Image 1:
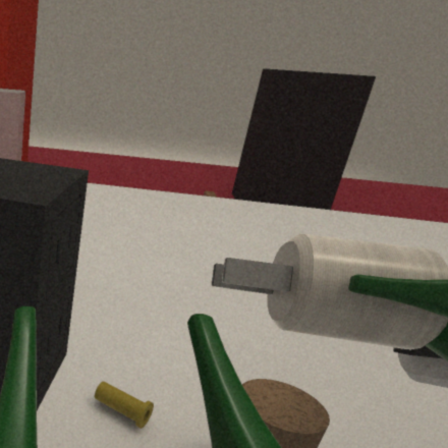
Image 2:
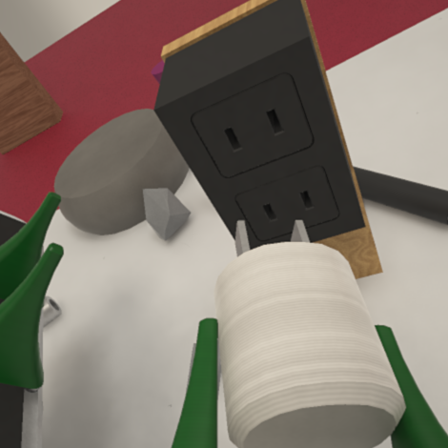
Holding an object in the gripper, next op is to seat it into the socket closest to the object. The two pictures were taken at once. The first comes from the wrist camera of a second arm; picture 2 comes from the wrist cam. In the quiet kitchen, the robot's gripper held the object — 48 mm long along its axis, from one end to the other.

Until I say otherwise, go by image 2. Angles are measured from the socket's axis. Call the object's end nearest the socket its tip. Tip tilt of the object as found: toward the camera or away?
As found, the tip is tilted 3° away from the camera.
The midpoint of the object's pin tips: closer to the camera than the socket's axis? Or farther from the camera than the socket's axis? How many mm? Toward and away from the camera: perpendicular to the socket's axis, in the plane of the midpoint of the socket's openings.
0 mm
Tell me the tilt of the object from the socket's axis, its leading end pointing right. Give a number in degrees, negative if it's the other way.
-7
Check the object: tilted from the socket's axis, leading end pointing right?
no
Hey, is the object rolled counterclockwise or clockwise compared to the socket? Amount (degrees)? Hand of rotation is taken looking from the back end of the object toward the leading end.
29° clockwise
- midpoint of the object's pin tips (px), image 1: (217, 272)
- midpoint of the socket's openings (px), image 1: (64, 245)
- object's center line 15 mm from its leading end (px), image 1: (279, 280)
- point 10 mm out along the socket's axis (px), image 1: (99, 251)
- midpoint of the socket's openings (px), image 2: (253, 131)
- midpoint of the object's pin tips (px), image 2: (267, 230)
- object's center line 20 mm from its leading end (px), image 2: (284, 298)
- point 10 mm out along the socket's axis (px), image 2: (254, 151)
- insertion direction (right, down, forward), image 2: [0.04, -0.78, 0.63]
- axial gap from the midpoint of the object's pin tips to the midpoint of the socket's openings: 41 mm
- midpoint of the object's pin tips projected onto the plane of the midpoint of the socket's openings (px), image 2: (261, 129)
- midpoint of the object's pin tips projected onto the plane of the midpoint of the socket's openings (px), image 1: (66, 244)
